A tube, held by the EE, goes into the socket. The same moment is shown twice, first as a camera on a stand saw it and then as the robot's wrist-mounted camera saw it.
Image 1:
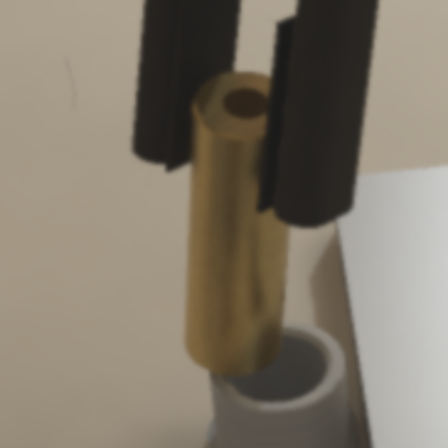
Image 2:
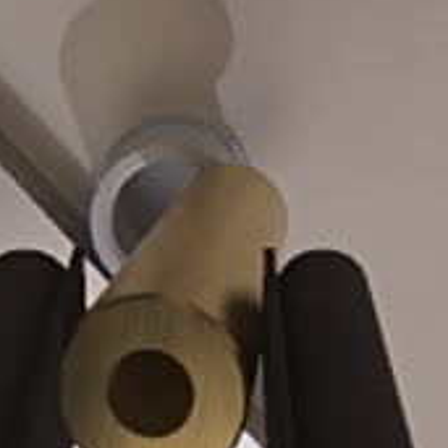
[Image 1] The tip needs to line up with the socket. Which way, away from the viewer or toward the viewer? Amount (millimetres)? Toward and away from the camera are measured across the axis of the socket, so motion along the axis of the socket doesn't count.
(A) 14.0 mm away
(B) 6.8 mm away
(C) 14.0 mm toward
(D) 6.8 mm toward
D
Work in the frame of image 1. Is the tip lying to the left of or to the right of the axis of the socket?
left
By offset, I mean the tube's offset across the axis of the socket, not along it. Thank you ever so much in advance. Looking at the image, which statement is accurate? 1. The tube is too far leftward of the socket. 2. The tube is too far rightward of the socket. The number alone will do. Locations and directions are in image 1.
1
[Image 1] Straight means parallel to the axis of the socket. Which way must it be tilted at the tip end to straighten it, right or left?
right
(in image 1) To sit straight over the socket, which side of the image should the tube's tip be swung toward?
Right
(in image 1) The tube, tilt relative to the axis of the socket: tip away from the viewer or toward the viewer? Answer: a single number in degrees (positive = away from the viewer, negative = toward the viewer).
+4
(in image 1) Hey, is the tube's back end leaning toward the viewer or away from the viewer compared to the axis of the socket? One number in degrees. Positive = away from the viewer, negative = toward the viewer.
-4
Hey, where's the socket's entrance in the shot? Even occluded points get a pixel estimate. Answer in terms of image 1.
(276, 364)
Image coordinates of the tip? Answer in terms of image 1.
(232, 340)
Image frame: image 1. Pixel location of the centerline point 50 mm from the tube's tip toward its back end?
(243, 154)
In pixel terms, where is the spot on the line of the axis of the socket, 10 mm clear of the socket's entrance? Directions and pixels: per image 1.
(273, 326)
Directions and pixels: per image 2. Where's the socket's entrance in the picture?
(168, 220)
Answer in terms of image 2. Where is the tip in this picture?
(230, 219)
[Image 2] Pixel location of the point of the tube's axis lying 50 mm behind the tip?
(174, 340)
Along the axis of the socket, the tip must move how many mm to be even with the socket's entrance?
1.5 mm
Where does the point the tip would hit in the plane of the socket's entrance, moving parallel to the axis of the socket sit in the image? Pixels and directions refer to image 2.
(230, 217)
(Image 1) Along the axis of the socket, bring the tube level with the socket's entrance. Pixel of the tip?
(233, 345)
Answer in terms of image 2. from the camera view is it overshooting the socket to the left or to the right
to the right
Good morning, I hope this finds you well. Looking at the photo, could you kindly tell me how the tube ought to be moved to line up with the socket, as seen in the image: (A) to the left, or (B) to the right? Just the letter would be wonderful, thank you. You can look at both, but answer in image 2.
A
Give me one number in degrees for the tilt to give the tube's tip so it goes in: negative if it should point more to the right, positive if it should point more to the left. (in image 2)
+8°
